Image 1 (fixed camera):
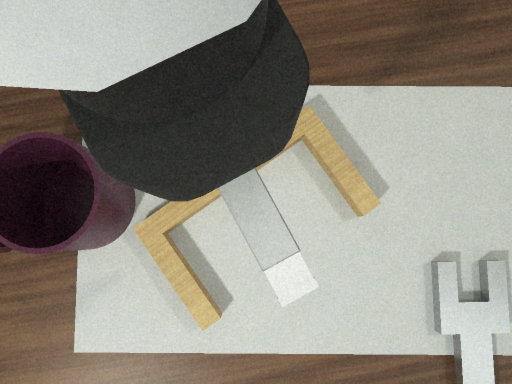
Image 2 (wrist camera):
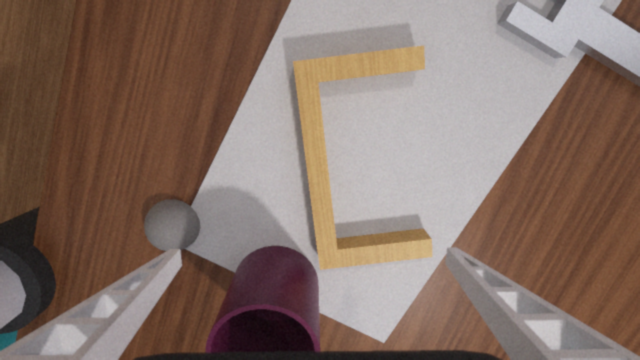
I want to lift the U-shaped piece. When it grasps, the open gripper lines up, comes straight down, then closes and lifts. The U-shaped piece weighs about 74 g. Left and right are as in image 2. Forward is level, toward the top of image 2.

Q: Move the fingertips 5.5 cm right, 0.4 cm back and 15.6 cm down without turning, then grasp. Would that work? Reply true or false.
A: false

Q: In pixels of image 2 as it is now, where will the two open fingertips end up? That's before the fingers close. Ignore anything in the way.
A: [318, 172] and [444, 172]

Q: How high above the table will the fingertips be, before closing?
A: 1.0 cm

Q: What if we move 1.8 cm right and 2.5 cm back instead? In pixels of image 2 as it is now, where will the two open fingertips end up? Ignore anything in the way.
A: [231, 311] and [484, 309]

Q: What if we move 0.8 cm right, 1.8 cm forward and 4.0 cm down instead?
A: [222, 186] and [435, 185]

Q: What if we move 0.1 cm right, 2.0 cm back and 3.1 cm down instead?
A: [209, 264] and [420, 263]

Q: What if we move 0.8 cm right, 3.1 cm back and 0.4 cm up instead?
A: [205, 332] and [463, 330]
